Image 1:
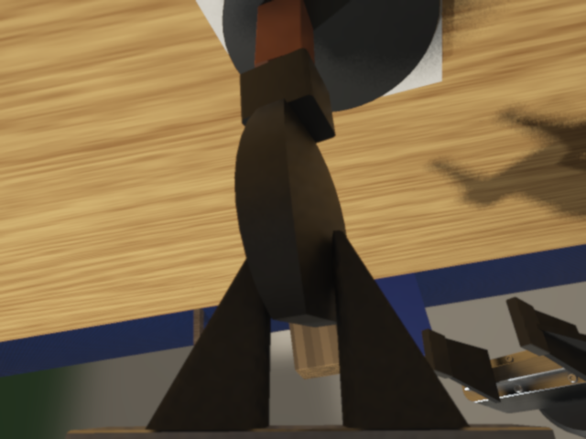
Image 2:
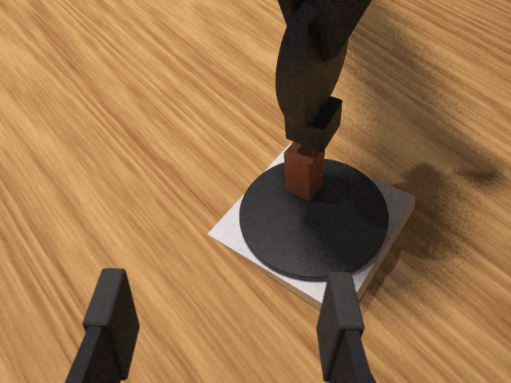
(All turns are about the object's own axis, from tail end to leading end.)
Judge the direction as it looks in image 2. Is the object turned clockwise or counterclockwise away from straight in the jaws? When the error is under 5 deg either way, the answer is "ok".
Counterclockwise
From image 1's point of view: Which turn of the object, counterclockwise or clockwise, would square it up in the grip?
Clockwise
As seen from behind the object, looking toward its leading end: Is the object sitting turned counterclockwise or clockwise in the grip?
Counterclockwise
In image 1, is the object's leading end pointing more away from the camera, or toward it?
Away
